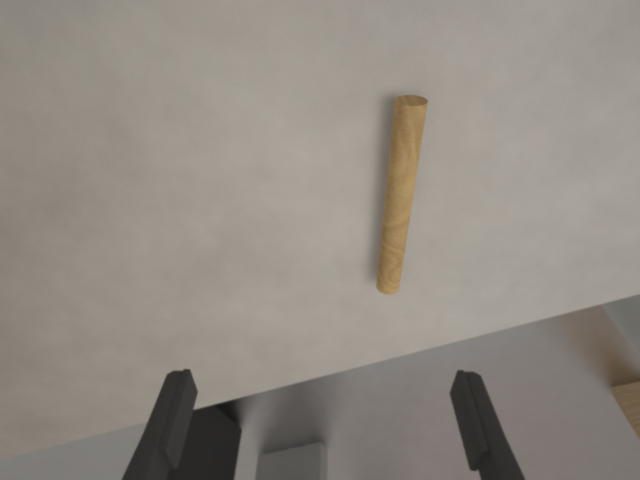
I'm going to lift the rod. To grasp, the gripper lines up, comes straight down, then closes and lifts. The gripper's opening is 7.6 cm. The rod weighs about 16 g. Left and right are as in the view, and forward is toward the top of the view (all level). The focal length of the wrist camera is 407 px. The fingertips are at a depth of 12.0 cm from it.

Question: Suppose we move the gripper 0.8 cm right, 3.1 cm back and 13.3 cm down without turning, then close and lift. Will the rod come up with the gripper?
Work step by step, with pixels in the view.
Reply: Open fingertips: [273, 212] and [400, 212]
Their height above the table: 1.0 cm
Way in: a finger hits the rod at [401, 225].
Answer: No

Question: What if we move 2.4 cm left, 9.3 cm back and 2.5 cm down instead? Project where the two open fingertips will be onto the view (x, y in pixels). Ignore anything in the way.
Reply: [194, 443] and [351, 444]

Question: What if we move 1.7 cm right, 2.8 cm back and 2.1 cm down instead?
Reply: [266, 374] and [468, 375]

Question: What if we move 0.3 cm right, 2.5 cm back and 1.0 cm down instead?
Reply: [223, 395] and [439, 396]

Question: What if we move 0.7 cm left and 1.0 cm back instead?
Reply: [179, 398] and [423, 400]
